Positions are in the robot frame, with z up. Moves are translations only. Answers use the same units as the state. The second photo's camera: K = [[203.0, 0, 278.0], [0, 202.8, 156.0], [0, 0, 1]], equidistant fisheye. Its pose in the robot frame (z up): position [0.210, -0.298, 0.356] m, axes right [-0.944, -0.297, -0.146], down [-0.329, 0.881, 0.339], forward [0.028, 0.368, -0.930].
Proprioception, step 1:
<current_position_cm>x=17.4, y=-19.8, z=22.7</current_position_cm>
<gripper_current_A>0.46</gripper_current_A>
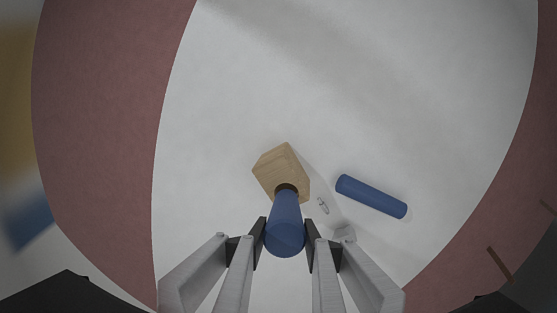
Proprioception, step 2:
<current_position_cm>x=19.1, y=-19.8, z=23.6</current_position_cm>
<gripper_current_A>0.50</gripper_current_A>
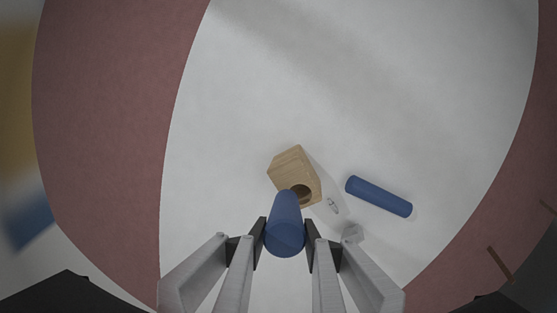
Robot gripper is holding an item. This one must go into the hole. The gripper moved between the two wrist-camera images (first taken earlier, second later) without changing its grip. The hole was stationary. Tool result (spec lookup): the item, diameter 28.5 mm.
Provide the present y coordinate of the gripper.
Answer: -19.8
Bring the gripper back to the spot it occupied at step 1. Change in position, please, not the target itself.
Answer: x=-1.7, y=0.0, z=-0.9
